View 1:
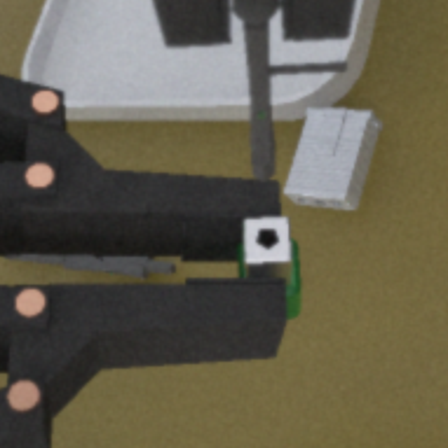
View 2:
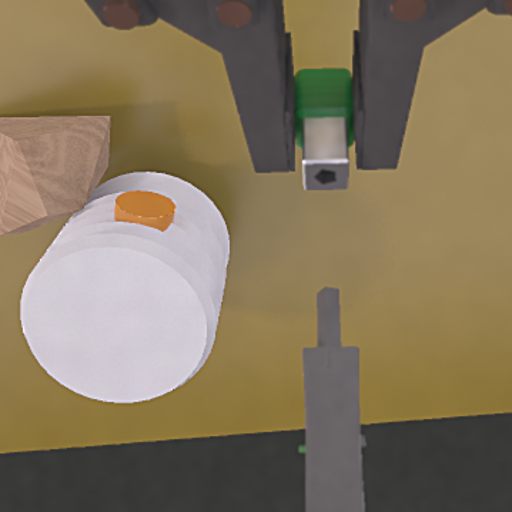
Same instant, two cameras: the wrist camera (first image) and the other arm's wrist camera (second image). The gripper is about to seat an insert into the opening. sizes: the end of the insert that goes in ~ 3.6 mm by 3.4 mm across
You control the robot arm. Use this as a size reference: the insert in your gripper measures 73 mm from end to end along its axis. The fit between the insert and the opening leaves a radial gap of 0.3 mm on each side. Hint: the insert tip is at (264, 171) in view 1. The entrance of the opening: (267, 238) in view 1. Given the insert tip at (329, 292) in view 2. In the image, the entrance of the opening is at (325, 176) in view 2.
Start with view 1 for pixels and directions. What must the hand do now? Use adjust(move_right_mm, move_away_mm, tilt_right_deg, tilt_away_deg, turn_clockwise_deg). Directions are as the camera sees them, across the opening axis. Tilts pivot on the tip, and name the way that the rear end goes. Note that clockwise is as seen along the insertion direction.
adjust(0.0, 0.0, 0, 0, 0)
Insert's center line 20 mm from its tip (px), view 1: (260, 102)
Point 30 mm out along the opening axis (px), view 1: (263, 151)
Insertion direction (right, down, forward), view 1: [0.04, 0.56, 0.82]
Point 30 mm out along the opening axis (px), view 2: (330, 330)
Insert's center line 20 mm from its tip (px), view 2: (332, 422)
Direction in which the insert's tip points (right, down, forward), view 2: [-0.01, -0.72, 0.69]
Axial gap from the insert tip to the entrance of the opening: 23.6 mm
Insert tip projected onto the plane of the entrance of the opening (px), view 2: (325, 176)
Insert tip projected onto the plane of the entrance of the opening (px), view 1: (267, 238)
